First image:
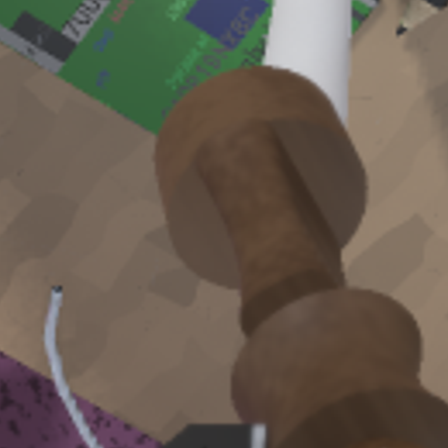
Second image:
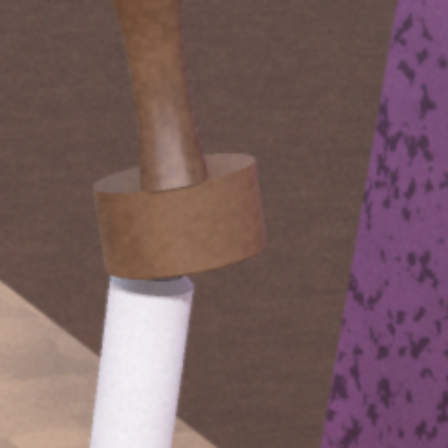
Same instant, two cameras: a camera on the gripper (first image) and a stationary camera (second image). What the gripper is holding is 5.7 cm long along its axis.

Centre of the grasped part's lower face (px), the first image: (248, 147)
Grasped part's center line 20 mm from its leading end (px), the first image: (294, 273)
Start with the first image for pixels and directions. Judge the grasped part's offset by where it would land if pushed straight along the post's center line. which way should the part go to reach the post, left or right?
right
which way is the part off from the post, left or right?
left
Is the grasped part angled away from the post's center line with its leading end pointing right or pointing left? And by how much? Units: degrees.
16° left
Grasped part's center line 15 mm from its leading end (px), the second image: (167, 131)
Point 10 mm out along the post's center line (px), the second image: (164, 190)
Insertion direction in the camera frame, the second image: [-0.07, 0.90, 0.44]
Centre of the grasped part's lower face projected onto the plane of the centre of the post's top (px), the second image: (182, 284)
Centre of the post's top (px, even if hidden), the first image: (297, 148)
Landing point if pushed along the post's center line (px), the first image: (251, 129)
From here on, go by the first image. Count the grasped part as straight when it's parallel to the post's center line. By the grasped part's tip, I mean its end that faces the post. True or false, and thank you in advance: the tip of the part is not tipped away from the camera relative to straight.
False
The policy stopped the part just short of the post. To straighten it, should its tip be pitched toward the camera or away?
Its tip should be pitched toward the camera.
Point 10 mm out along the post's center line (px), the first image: (291, 208)
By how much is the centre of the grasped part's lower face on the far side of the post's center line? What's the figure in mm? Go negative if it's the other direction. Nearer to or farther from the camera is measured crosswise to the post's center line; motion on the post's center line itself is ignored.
-2
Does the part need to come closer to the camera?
No.
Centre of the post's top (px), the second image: (153, 271)
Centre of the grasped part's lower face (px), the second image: (186, 258)
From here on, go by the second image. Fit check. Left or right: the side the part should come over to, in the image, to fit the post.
Left
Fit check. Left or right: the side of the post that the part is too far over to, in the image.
Right
